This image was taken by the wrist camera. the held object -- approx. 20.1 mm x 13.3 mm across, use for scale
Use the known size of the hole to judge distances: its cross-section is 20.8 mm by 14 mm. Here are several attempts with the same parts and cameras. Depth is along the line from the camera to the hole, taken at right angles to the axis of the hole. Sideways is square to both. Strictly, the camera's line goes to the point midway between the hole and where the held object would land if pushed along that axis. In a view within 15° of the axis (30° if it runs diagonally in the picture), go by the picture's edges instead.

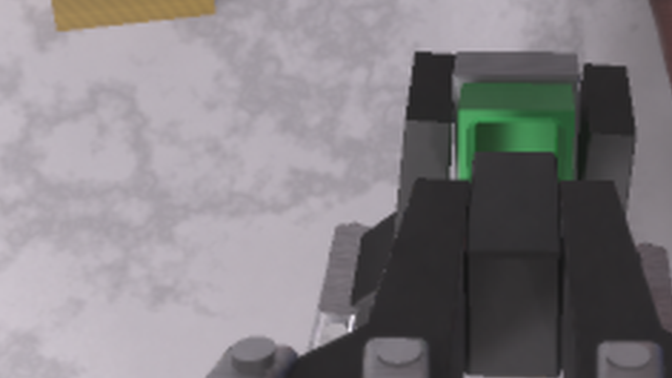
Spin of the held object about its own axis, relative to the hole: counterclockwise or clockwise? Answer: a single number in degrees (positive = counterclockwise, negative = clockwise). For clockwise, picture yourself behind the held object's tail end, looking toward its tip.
0
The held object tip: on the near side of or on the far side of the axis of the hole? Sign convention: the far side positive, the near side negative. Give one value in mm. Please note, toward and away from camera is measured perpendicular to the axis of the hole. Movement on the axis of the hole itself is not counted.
-0.2
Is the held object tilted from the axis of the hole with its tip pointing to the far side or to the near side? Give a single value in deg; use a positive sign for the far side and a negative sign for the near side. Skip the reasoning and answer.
0
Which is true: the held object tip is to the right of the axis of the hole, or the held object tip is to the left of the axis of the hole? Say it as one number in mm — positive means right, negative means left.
-0.2
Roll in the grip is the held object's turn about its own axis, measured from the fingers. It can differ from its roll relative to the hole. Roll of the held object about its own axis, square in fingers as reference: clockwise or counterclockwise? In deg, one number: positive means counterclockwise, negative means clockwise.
0
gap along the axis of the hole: 8.8 mm

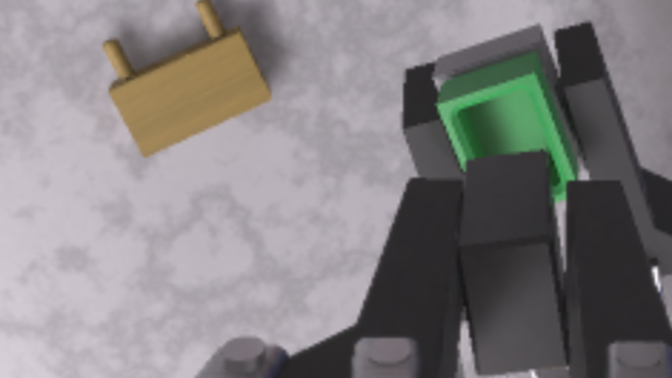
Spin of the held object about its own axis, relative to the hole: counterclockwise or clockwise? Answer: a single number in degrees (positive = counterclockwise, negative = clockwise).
-11
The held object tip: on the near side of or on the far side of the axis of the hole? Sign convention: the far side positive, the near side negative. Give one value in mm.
-2.2
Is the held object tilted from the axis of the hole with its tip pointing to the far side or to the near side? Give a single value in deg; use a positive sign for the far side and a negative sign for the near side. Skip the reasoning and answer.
+3
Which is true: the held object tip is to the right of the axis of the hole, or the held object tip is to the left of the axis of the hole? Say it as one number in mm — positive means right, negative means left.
+1.5
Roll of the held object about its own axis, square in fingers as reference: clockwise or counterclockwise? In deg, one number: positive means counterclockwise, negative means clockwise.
+9
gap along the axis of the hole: 27.2 mm

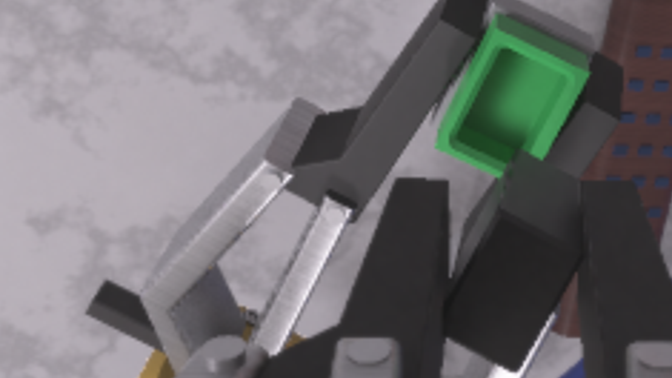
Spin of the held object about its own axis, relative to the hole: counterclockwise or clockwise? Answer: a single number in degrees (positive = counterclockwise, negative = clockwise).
-1
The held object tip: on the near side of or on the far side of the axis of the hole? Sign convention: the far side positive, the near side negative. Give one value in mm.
+7.9
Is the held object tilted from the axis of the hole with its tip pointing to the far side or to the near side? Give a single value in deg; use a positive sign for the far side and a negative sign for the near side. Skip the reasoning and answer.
+6
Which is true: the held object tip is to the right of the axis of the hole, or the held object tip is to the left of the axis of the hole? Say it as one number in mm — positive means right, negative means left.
+2.4
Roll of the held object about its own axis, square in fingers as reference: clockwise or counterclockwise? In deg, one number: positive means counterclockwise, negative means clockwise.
-27
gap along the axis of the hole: 27.9 mm

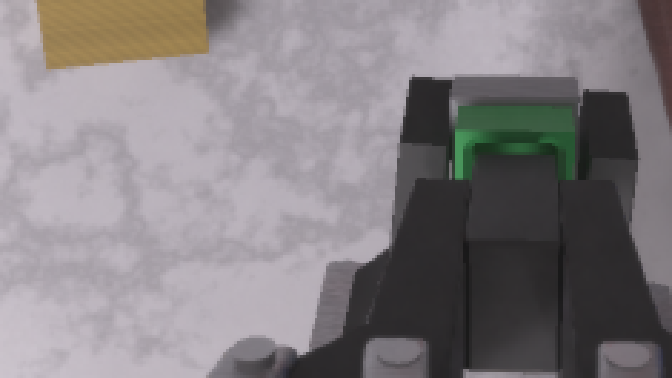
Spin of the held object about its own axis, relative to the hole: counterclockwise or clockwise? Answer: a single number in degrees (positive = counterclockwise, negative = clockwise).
0
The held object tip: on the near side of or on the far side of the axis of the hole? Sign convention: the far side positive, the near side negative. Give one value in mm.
-0.2
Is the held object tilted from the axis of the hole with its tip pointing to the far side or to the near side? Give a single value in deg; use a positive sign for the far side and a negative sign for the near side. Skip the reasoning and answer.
0
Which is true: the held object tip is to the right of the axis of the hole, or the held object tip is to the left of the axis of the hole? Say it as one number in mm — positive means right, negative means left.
0.0
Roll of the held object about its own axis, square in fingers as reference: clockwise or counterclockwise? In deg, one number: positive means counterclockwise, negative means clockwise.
0
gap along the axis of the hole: 1.9 mm

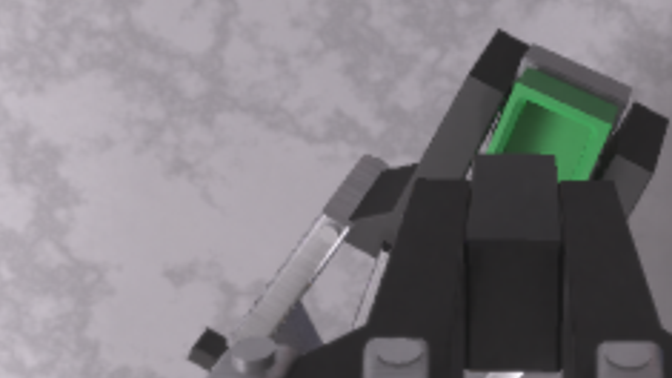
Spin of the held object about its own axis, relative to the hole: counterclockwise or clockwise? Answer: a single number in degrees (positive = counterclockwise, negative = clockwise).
+22
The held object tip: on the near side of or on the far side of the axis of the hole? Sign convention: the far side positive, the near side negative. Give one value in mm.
-2.4
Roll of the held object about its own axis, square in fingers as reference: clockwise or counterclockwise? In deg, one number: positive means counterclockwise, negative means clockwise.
0
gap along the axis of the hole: 28.1 mm

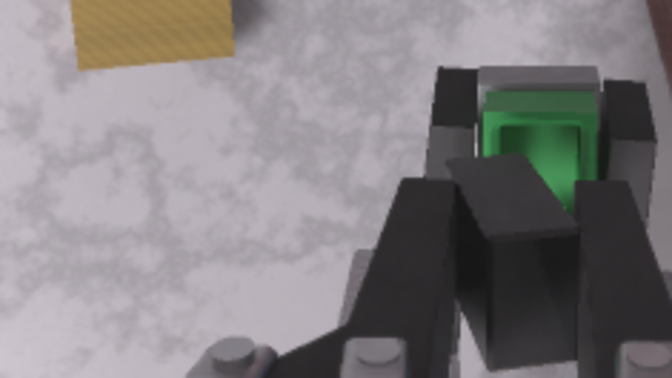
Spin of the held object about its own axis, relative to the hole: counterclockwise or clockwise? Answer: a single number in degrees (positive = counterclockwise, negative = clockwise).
0
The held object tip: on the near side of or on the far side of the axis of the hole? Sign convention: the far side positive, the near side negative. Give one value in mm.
+0.5
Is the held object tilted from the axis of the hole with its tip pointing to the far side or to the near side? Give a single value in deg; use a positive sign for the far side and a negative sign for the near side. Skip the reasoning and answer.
+1
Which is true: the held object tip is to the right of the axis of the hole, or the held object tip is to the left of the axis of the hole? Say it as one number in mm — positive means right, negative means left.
-9.1
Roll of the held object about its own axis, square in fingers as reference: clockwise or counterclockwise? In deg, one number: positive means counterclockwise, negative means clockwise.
0
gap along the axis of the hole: 11.1 mm

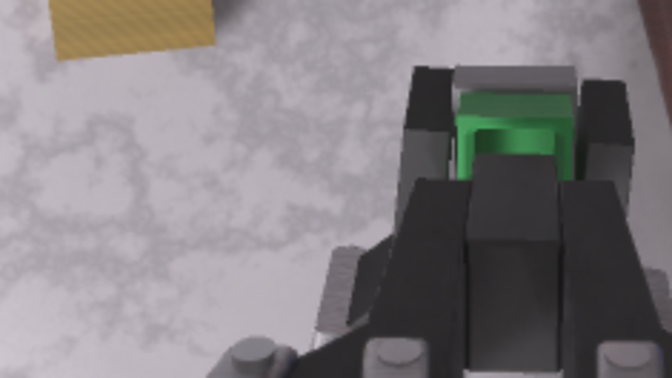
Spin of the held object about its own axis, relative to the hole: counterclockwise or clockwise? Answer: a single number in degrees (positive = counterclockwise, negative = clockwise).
0
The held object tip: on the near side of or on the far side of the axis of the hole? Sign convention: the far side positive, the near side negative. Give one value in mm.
0.0
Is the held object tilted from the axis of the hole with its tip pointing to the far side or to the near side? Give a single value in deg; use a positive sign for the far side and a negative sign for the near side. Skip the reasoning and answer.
0
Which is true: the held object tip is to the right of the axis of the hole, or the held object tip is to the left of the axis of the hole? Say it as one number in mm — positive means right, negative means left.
0.0
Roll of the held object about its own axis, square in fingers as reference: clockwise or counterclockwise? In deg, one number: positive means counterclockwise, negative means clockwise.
0
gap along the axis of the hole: 7.7 mm

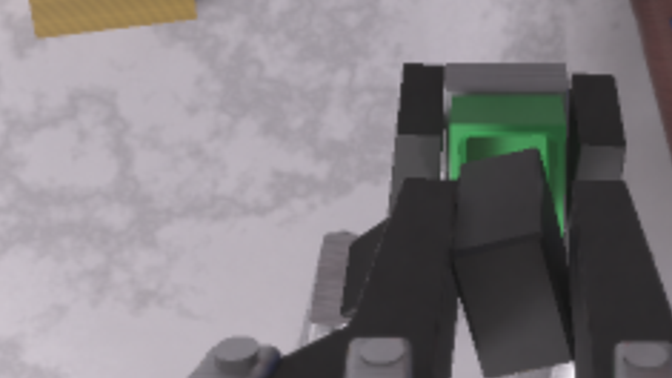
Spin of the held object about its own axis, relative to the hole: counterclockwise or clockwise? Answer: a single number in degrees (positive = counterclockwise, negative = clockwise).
+15
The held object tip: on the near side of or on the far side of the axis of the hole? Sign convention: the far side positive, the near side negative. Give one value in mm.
-2.0
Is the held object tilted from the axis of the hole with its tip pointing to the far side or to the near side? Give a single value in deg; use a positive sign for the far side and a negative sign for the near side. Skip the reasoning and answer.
+5
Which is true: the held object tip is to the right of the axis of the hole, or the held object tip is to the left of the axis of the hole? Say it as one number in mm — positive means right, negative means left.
+0.9
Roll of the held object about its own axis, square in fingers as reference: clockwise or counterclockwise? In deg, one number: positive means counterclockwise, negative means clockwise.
+15
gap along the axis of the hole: 8.7 mm
